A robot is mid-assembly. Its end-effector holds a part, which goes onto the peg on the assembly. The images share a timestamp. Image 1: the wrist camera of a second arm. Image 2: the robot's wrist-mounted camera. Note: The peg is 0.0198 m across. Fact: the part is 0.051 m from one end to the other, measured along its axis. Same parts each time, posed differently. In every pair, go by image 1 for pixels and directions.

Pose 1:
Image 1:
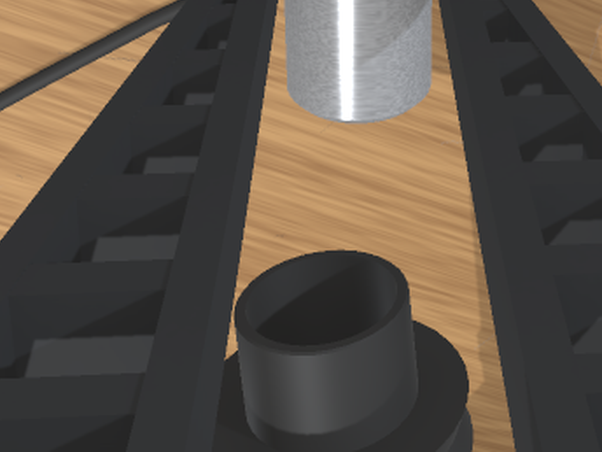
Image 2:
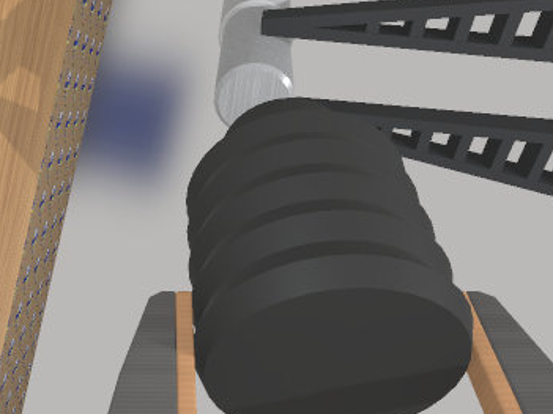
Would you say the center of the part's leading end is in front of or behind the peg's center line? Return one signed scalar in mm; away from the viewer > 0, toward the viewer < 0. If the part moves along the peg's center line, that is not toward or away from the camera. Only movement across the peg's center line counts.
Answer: -5
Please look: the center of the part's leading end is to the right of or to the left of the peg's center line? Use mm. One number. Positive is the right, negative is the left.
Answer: -6

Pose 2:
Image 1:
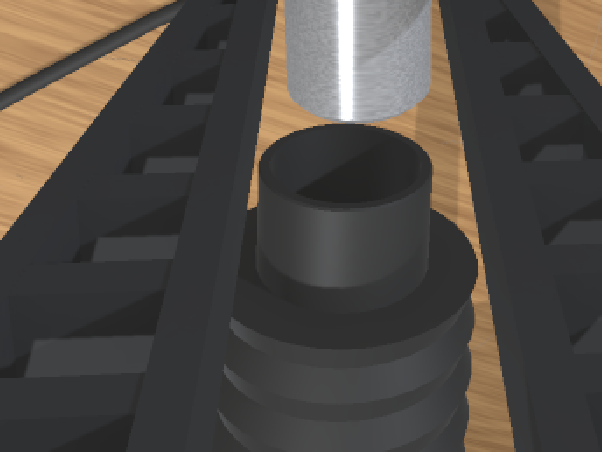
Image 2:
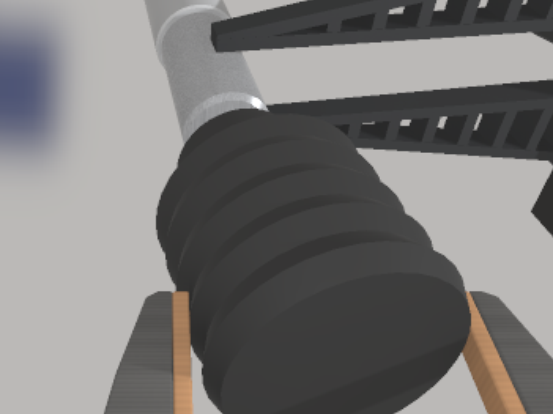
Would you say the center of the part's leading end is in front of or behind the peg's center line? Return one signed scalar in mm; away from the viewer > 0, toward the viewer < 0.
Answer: 1
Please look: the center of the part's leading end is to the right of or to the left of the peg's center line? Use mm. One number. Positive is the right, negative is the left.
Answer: -2
